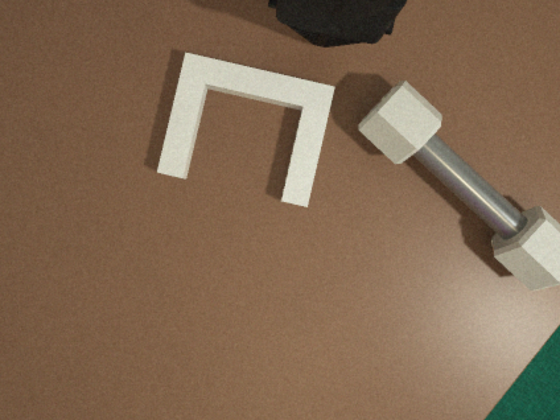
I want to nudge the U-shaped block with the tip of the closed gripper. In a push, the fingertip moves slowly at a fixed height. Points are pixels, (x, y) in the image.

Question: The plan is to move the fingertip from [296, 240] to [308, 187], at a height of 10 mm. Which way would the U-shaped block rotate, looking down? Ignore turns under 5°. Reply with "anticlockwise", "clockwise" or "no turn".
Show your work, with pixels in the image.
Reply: In the image, it goes mostly up.
The center of mass is at [249, 117].
The push's line passes right of the center of mass.
Pushing up, right of the center of mass, turns it counterclockwise.
Answer: anticlockwise
